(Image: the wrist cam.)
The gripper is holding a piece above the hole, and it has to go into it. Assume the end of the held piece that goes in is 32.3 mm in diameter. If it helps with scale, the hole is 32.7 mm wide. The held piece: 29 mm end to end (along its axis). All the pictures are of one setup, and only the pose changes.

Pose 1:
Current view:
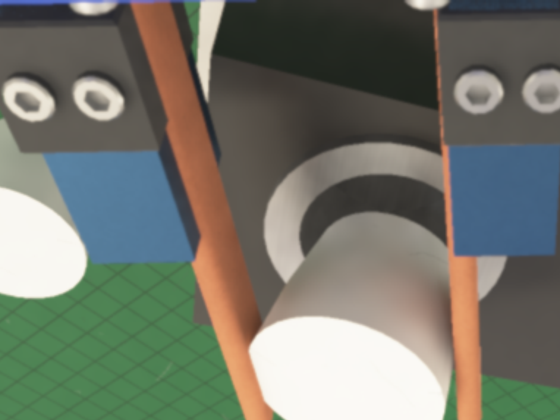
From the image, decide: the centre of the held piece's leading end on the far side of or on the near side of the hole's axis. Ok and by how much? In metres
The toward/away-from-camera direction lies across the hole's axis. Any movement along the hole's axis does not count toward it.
Far side, 0.0035 m
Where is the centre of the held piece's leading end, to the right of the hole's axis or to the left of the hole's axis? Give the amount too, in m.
Right, 0.0006 m
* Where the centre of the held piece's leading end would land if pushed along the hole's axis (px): [390, 259]

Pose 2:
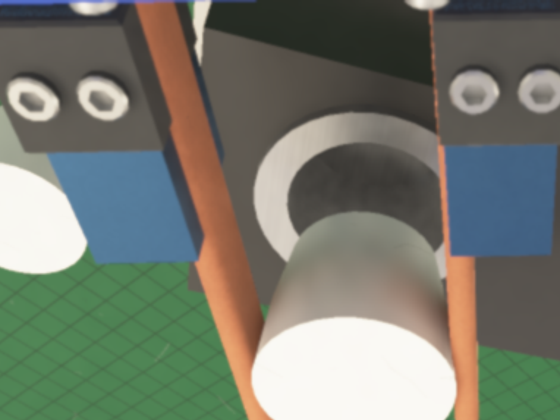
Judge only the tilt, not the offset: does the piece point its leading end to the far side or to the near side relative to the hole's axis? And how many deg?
0°
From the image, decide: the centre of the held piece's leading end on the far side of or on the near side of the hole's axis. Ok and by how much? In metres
0.0000 m
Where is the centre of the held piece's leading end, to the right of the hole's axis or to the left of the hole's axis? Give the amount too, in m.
0.0000 m
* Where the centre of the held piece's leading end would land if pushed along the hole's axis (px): [370, 212]

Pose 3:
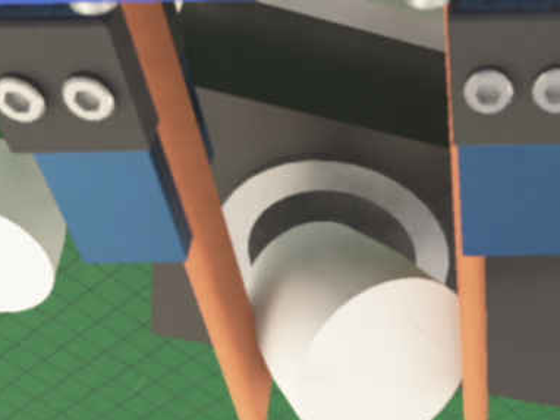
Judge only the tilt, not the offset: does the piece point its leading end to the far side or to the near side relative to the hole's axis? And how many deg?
Far side, 18°
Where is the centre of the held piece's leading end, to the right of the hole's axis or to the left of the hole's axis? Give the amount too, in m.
Left, 0.0033 m
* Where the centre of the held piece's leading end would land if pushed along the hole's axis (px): [315, 258]

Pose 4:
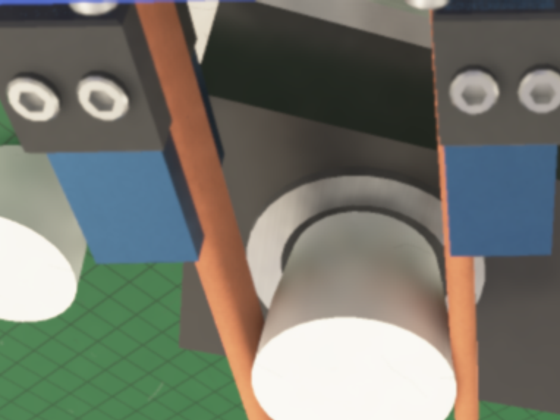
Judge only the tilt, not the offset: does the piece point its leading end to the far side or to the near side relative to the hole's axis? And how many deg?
0°
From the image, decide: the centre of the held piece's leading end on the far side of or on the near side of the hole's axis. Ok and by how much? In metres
Near side, 0.0026 m
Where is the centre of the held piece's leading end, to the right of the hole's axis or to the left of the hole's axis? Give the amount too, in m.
Left, 0.0004 m
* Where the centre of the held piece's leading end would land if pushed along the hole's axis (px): [366, 262]

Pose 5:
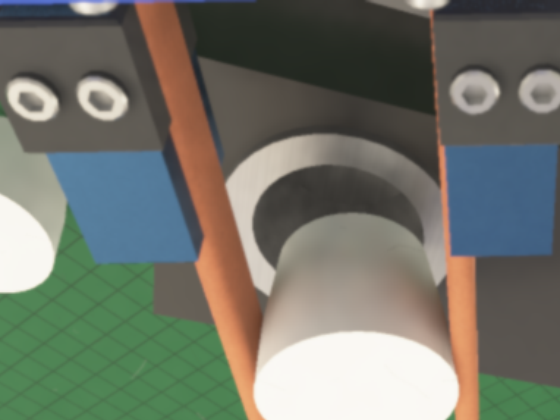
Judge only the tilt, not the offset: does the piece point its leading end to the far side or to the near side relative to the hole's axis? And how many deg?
Near side, 4°
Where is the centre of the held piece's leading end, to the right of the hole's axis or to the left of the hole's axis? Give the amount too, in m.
Right, 0.0035 m
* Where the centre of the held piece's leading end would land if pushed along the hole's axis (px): [357, 235]

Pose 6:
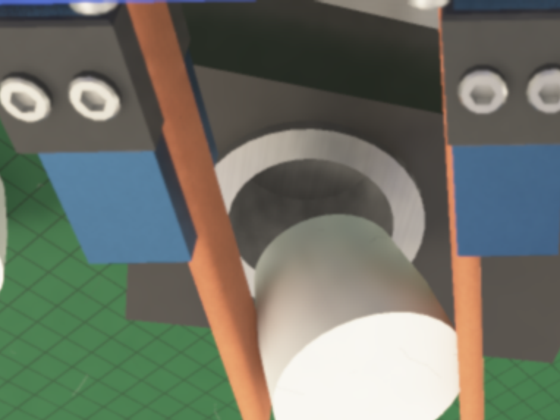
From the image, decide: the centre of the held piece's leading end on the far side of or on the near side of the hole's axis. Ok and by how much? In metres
Near side, 0.0031 m
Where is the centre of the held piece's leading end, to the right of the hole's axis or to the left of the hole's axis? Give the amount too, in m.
Right, 0.0021 m
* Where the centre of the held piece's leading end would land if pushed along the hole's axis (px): [321, 214]

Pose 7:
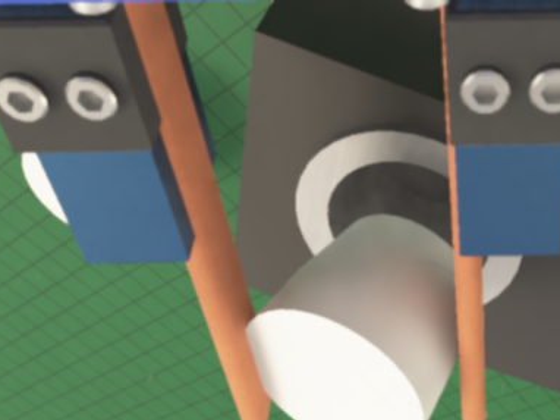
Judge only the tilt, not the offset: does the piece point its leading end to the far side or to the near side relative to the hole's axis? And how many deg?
Near side, 4°
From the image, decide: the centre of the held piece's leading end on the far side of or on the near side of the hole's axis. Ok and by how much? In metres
Near side, 0.0009 m
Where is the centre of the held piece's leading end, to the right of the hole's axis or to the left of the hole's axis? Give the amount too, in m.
Right, 0.0025 m
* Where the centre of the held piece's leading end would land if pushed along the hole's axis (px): [422, 233]
